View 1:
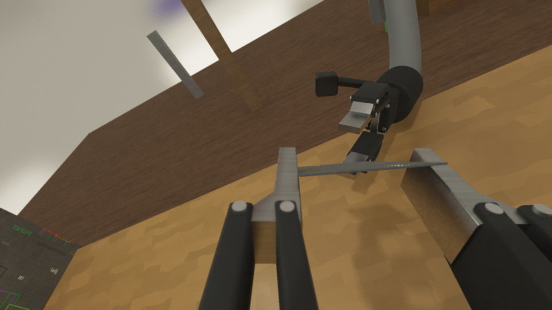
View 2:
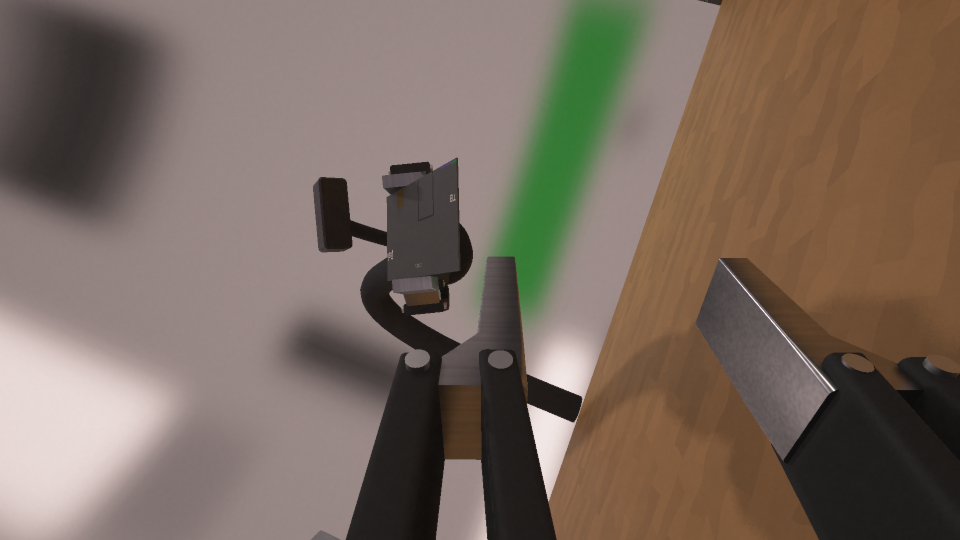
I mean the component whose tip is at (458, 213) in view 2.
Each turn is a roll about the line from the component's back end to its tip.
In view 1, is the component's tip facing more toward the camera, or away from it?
Away
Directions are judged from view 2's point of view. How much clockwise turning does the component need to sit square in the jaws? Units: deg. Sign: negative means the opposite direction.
-5
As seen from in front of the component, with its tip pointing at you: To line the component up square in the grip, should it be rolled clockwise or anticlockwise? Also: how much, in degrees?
5° anticlockwise
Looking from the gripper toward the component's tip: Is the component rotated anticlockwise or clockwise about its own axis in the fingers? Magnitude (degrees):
5° anticlockwise
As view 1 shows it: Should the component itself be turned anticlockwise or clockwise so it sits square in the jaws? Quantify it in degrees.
5° clockwise
